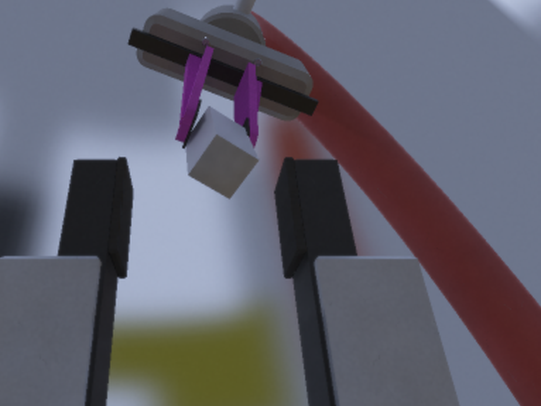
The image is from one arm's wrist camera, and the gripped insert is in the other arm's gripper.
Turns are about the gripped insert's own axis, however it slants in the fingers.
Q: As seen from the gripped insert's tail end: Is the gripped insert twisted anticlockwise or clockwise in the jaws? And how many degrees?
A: 12° anticlockwise

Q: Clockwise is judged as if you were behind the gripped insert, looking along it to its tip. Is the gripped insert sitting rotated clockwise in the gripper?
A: No

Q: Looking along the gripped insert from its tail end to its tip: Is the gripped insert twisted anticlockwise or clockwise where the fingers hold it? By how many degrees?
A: 12° anticlockwise
